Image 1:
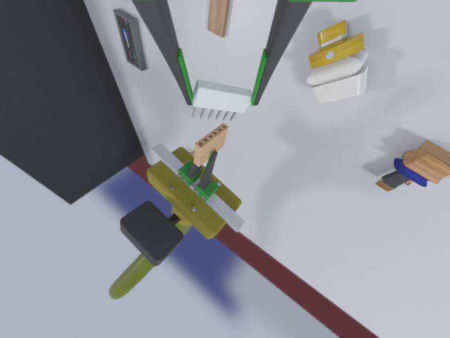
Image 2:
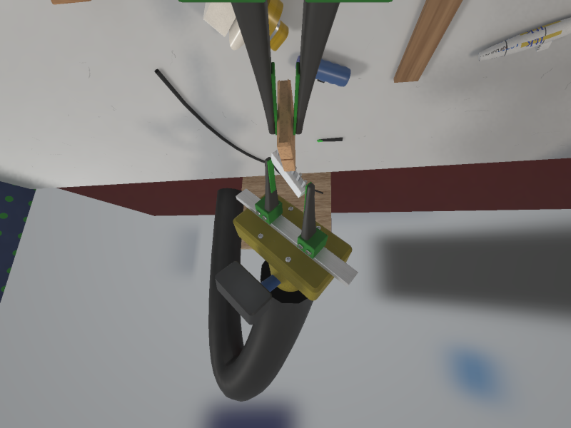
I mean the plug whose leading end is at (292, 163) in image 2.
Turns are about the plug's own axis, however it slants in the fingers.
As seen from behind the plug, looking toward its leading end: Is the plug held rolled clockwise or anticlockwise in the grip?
Anticlockwise

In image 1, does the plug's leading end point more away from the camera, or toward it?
Away

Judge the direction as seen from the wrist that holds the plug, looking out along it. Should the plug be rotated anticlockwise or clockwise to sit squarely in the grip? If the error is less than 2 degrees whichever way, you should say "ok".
Clockwise

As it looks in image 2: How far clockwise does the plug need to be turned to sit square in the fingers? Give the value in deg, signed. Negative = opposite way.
-13

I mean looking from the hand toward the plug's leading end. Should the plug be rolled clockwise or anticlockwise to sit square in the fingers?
Clockwise
